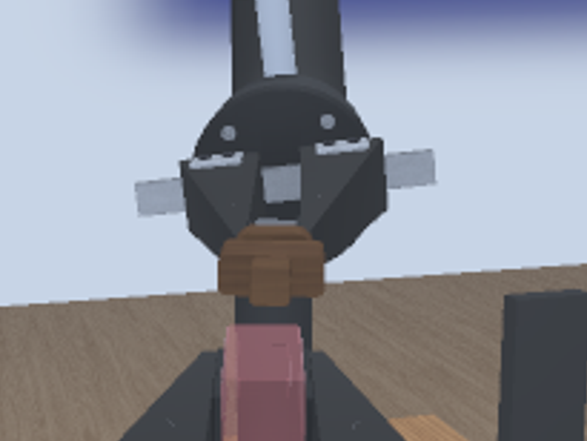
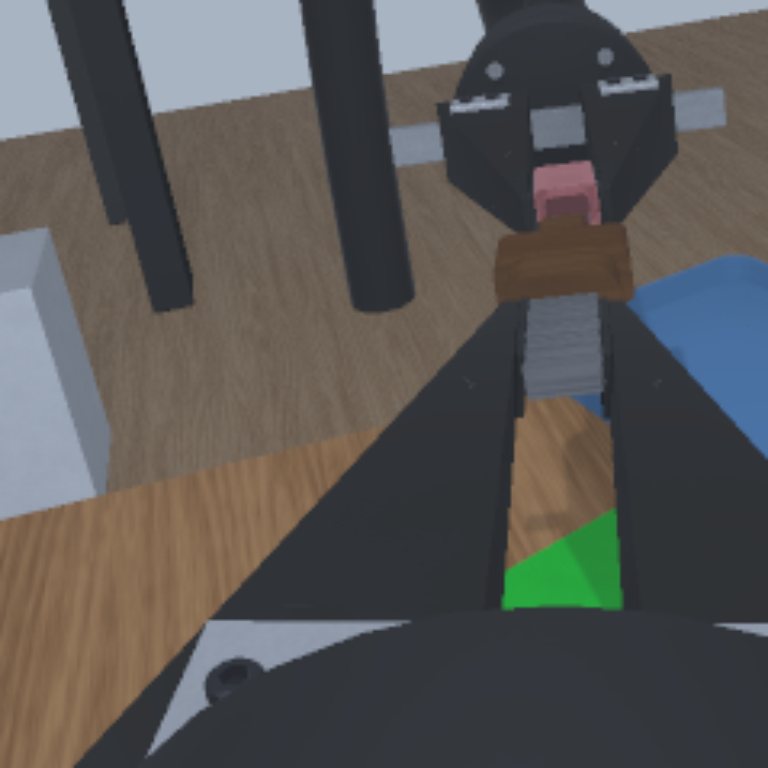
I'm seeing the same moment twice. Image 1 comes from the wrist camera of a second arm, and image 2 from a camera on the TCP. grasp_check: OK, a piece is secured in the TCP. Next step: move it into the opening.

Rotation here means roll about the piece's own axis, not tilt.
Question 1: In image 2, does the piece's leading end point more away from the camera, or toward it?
away
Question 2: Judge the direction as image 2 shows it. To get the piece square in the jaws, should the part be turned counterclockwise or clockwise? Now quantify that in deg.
7° clockwise
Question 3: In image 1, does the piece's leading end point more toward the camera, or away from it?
toward
